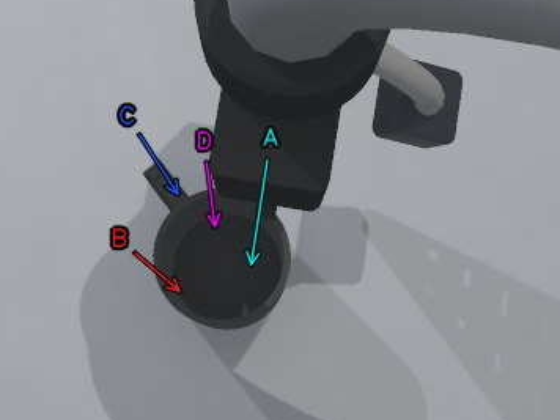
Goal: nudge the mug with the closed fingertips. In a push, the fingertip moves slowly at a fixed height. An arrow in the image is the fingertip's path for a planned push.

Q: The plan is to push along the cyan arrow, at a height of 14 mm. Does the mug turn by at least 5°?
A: Yes.
